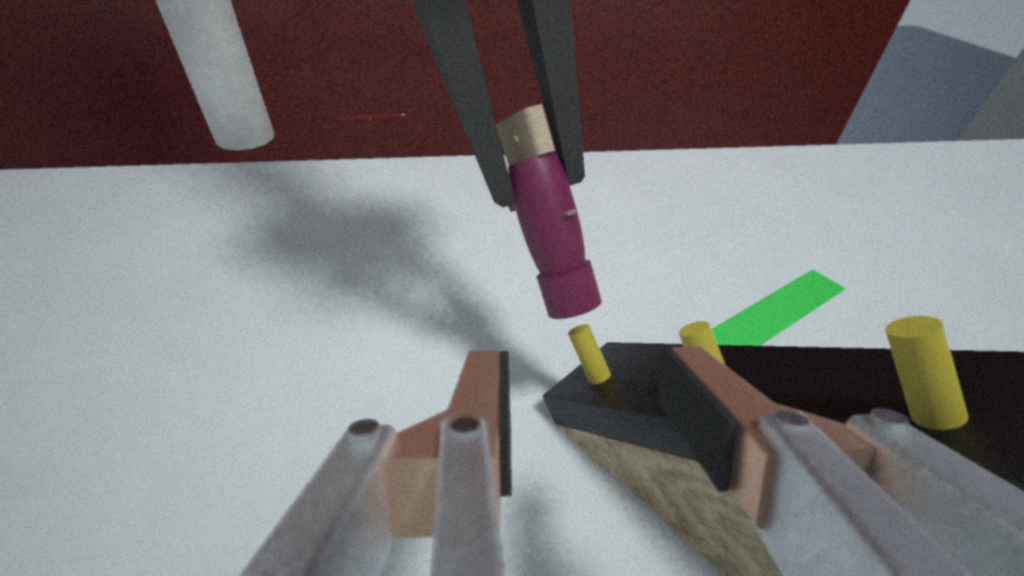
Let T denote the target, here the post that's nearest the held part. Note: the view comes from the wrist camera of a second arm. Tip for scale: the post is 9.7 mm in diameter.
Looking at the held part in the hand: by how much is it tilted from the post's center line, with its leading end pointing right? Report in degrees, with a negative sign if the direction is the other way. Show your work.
Leading end at (574, 308)
50 mm back along its center line: (537, 182)
If it were straight, that would be at (521, 188)
The difference has a component of 17.1 px right
At about 2.76 px/mm, that's 17.1 / 2.76 = 6.2 mm
Its rear end leans asin(6.2 / 50) = 7° that way, so its leading end points left
So: -7
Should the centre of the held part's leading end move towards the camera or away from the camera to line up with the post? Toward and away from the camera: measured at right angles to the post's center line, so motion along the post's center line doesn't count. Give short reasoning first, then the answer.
Leading end at (574, 308), post at (578, 329)
Gap along the axis ≈ 12.0 mm
Pushed straight on, it lands at (586, 335)
Its miss has a component of 9.0 px towards the camera
Scale that way ≈ 0.83 px/mm
Offset = 9.0 / 0.83 = 10.8 mm
So: Away
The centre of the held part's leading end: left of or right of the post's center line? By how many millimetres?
Right, 2.1 mm
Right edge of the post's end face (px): (589, 324)
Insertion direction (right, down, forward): [0.41, 0.89, 0.19]
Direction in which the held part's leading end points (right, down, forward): [0.30, 0.93, 0.20]
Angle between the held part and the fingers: 9°
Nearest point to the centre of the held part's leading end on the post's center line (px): (567, 303)
